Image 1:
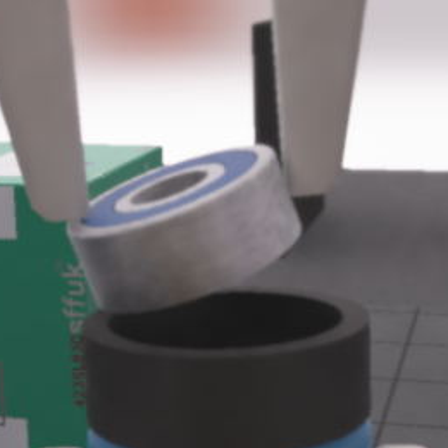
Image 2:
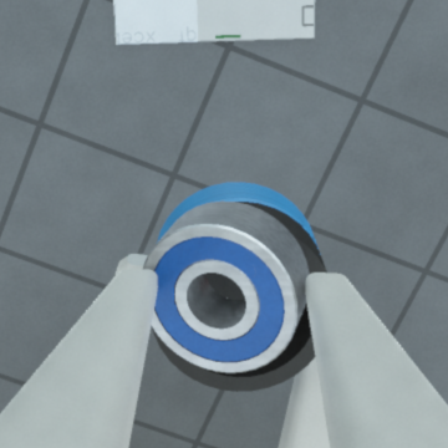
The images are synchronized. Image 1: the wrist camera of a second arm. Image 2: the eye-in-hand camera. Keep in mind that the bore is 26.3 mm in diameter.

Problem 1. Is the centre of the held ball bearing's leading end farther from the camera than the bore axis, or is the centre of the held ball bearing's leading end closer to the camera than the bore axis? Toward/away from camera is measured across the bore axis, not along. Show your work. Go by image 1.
Image 1: leading end at (197, 262), bore at (225, 317)
Image 2: leading end at (233, 273), bore at (241, 309)
Let g be the gap along the axis, d the offset away from image 1's camera, and s the offset to the right in image 1
s ≈ -2.9 mm
In image 1 it looks 6.7 mm out along the axis: 0.97 g + 0.24 d = 6.7
In image 2 it looks -5.9 mm out along the axis: 0.44 g - 0.87 d + 0.22 s = -5.9
Solving: g = 4.8 mm, d = 8.5 mm
=> farther

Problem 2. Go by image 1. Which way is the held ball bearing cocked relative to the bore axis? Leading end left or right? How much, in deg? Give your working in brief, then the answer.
Leading end at (197, 262)
10 mm back along its center line: (168, 184)
If it were straight, that would be at (194, 177)
The difference has a component of 26.3 px left
At about 8.64 px/mm, that's 26.3 / 8.64 = 3.0 mm
Its tail end leans asin(3.0 / 10) = 17° that way, so its leading end points right
=> right, 17°

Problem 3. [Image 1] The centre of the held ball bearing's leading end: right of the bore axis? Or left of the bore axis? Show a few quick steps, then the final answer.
Leading end at (197, 262), bore at (225, 317)
Gap along the axis ≈ 4.8 mm
Pushed straight in, it lands at (199, 301)
Its miss has a component of 25.3 px left
Scale that way ≈ 8.7 px/mm
Offset = 25.3 / 8.7 = 2.9 mm
=> left

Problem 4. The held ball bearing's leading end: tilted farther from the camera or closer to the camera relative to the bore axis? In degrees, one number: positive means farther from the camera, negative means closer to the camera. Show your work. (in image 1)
If it were straight, the held ball bearing would be seen about 79° from end-on
It's seen about 74° from end-on
Its tail end leans 79 - 74 = 5° closer to the camera, so its leading end points farther from the camera
=> 5
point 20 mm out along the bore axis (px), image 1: (218, 138)
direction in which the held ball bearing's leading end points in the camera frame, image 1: [0.34, 0.90, 0.27]
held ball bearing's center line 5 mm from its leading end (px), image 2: (224, 287)
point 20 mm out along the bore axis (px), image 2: (248, 368)
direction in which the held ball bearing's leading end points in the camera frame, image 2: [0.31, -0.30, 0.90]
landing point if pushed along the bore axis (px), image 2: (232, 262)

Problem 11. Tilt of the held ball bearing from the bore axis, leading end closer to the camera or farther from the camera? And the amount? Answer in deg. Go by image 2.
closer, 2°

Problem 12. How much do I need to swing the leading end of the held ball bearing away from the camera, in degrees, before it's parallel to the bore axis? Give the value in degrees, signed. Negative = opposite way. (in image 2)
2
